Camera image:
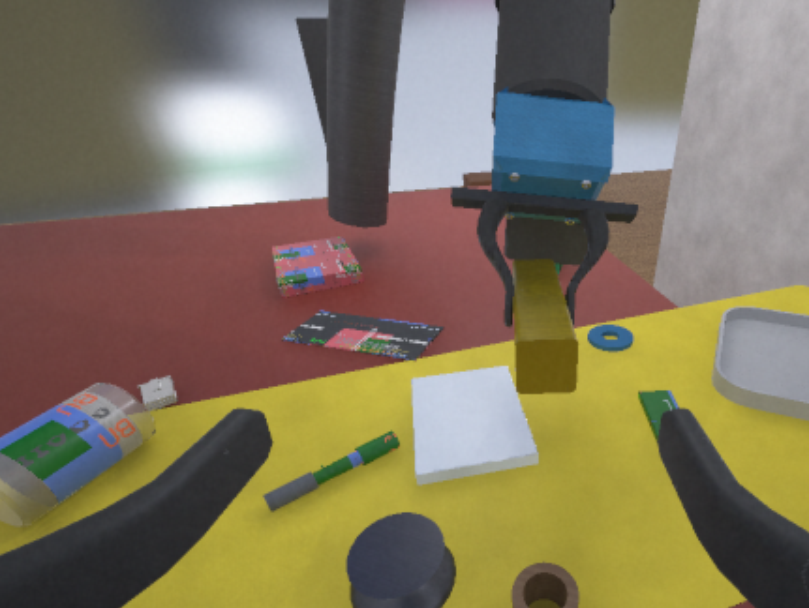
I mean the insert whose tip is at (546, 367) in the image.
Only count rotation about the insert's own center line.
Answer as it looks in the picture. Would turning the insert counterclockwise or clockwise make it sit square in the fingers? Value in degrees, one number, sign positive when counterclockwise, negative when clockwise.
-7

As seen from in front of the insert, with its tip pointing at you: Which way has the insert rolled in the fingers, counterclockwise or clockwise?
counterclockwise
